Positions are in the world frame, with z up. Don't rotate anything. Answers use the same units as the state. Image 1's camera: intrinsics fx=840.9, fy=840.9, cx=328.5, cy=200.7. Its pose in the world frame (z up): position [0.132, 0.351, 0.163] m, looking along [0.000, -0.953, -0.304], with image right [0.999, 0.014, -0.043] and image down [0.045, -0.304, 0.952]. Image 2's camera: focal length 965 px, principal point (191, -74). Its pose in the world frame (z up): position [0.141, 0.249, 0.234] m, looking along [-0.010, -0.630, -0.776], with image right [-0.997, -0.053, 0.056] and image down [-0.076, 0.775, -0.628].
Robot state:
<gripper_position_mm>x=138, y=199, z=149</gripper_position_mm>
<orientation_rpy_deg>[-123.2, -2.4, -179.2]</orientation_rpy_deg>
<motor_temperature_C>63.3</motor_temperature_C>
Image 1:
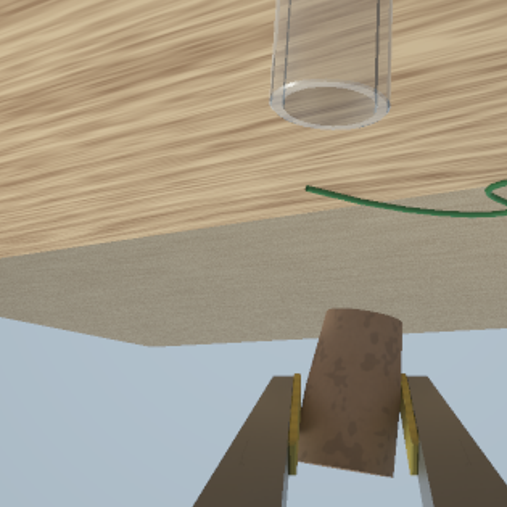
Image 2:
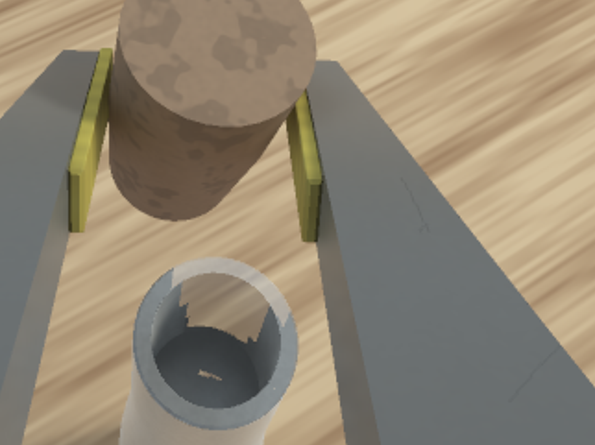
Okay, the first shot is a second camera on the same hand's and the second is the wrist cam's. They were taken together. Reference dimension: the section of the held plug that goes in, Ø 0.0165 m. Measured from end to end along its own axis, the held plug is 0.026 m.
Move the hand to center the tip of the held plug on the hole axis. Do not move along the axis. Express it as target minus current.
x=-8, y=7, z=0
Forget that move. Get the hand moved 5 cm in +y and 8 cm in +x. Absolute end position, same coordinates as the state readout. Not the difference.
x=218, y=249, z=149
